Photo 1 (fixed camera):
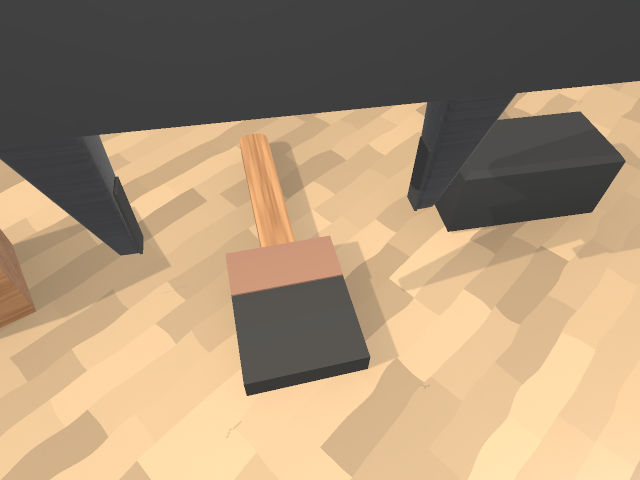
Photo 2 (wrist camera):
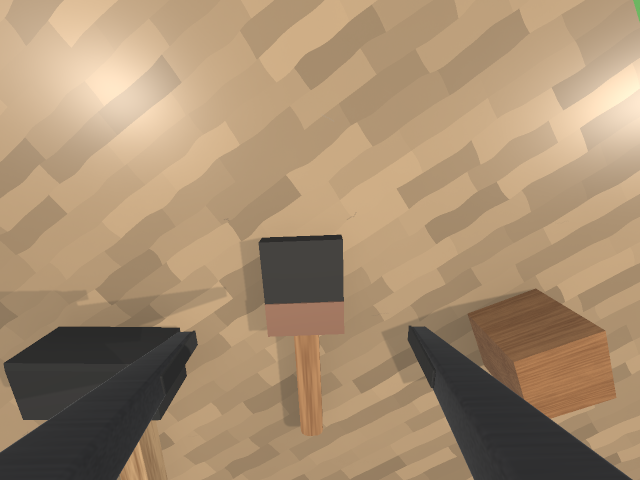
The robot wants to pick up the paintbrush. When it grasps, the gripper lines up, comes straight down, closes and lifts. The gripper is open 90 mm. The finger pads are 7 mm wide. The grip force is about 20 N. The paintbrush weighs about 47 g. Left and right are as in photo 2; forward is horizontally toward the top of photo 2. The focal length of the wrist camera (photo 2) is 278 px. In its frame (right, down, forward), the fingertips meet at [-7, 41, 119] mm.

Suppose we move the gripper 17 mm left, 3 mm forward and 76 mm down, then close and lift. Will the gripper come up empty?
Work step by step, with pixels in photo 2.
Open fingertips: [217, 263] and [348, 260]
Their height above the table: 7 mm
Way in: clear.
The fingers overlap it by 5 mm from their tips.
Width at the pads: 56 mm
Once gripped, the pads press on it about 5° from head-on.
Weight: about 47 g
Center of mass: [306, 323], 49 mm horizontally from the middle of where it's gripped
The pads can hold that.
Answer: No

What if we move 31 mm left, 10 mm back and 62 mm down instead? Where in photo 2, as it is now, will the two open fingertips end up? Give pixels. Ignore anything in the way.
[190, 291] and [328, 288]

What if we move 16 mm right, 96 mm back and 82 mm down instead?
[274, 376] and [385, 373]

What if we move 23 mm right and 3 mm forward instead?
[251, 331] and [463, 326]

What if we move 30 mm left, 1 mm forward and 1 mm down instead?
[126, 334] and [338, 329]

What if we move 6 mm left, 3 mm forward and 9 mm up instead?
[171, 345] and [400, 340]

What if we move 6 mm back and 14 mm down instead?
[210, 330] and [397, 325]

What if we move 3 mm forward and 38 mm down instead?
[224, 290] and [387, 286]

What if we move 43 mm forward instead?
[182, 239] and [418, 234]
